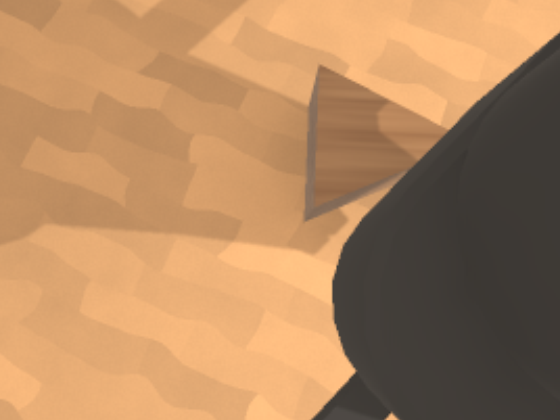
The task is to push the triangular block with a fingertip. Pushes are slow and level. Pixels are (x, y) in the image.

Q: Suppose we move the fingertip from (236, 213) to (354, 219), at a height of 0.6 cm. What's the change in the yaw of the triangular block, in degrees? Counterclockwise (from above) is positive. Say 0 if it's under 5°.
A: 60
